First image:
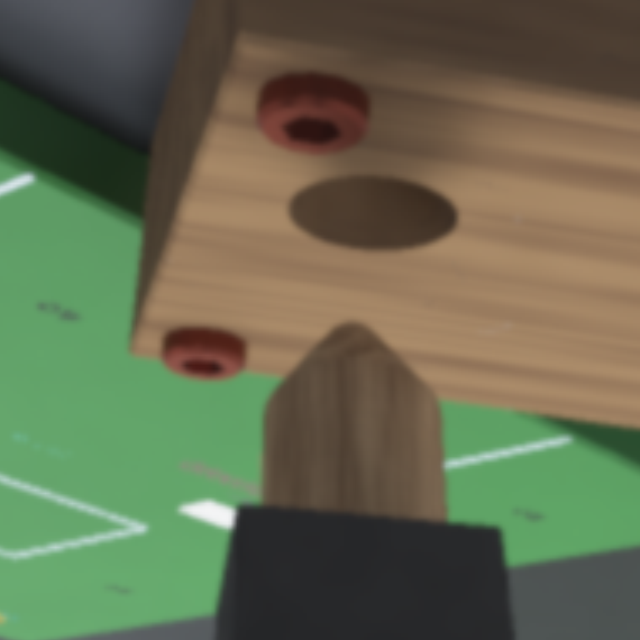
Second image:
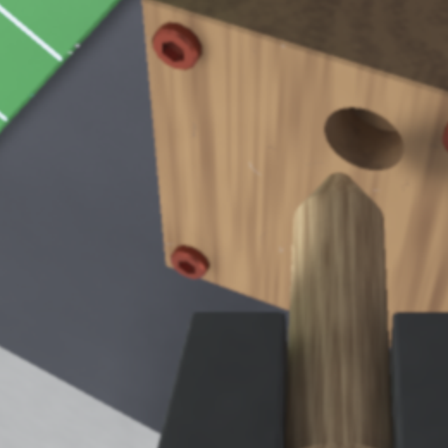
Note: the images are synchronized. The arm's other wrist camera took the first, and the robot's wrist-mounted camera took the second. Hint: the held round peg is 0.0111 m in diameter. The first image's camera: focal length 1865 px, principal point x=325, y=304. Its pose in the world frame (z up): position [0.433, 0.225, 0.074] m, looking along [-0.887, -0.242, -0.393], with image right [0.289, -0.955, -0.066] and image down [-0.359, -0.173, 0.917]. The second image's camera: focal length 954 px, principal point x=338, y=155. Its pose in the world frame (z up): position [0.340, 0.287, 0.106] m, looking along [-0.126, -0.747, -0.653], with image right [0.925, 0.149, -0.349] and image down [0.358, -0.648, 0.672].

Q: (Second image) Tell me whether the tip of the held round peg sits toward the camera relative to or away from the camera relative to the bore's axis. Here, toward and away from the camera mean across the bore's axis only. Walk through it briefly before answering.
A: The second image: tip at x=338, y=180, bore at x=363, y=139
The first image: tip at x=351, y=338, bore at x=373, y=214
Let g be the gap along the axis, d the offset away from the second image's camera, and s the offset to the right in the second image
s ≈ -0.5 mm
In the second image it looks 6.1 mm out along the axis: 0.74 g + 0.67 d = 6.1
In the first image it looks -0.9 mm across the axis (right is positive): 0.91 d + 0.42 s = -0.9
Solving: g = 8.9 mm, d = -0.8 mm
Answer: toward

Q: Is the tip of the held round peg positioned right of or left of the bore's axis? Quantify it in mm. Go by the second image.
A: left, 0.5 mm

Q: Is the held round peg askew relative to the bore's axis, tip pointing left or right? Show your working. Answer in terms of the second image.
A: Tip at x=338, y=180
30 mm back along its center line: x=338, y=392
If it were straight, that would be at x=241, y=374
The difference has a component of 95.1 px right
At about 9.41 px/mm, that's 95.1 / 9.41 = 10.1 mm
Its tail end leans asin(10.1 / 30) = 20° that way, so its tip points left
Answer: left
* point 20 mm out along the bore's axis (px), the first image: x=354, y=503
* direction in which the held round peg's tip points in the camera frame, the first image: [0.00, -0.73, 0.69]
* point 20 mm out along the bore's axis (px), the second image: x=308, y=249
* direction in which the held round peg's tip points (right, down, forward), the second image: [0.00, -0.73, 0.69]
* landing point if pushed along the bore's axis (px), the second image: x=362, y=134
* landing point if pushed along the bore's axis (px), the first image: x=359, y=214

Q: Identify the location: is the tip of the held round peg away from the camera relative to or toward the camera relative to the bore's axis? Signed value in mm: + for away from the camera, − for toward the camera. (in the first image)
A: +0.1
